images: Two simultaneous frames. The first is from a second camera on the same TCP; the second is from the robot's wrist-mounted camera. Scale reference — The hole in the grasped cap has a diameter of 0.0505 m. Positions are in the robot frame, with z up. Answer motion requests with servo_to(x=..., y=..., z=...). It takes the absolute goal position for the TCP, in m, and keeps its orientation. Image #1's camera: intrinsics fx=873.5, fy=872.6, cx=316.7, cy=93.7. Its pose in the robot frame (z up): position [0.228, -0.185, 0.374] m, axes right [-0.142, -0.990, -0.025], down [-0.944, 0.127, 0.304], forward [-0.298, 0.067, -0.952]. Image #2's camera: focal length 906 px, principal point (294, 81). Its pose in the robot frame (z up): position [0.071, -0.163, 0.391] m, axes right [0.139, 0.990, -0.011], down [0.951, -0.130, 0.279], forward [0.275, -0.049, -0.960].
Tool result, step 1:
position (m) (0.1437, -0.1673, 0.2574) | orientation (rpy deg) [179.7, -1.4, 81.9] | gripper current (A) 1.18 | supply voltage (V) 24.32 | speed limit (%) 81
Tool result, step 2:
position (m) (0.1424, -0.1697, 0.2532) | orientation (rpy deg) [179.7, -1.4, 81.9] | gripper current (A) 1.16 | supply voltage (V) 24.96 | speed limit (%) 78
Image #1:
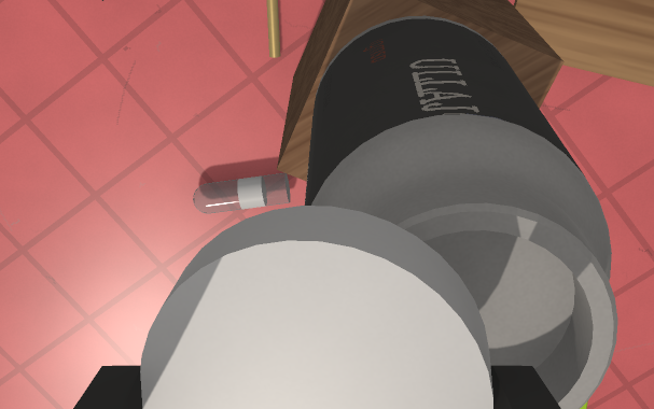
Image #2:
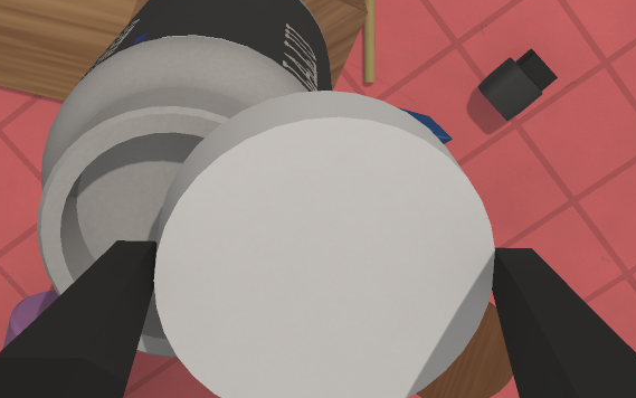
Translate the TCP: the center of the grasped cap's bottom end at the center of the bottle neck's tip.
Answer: servo_to(x=0.1405, y=-0.1953, z=0.2498)
